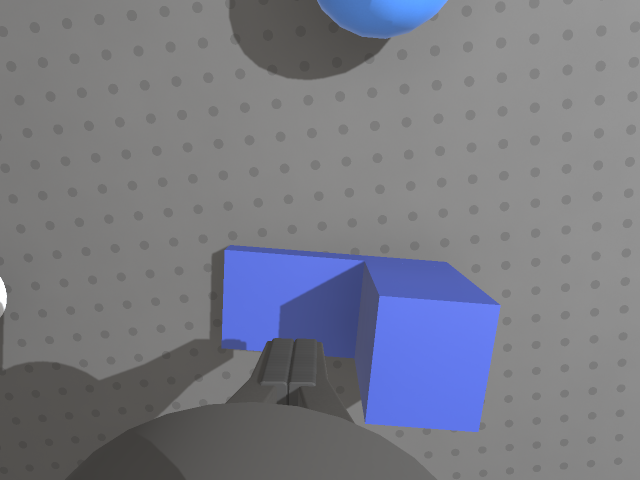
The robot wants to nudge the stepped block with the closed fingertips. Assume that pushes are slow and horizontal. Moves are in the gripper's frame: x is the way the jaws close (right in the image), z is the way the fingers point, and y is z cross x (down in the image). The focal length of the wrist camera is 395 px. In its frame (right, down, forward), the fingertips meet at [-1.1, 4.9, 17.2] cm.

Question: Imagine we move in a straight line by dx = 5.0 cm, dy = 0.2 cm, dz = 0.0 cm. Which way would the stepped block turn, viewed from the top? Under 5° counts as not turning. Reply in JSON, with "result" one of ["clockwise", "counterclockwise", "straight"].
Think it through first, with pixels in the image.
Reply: The push goes from [294, 352] to [410, 359].
In the image, it goes mostly right.
The center of mass is at [382, 323]. Projected to the push's height, it's at [395, 357].
The push's line passes through the center of mass.
Pushing right, through the center of mass, slides it with almost no turn.
Answer: {"result": "straight"}

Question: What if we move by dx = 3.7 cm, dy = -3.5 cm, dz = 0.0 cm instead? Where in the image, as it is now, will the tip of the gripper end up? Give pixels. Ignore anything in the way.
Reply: [382, 276]
